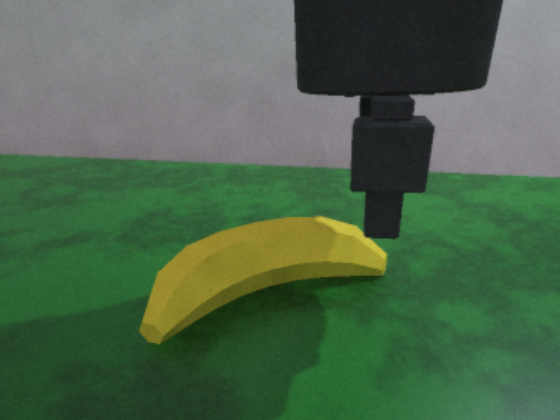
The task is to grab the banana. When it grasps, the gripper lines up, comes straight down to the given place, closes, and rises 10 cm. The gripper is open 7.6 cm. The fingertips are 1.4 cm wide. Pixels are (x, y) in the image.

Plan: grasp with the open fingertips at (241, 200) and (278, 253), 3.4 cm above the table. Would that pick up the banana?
No
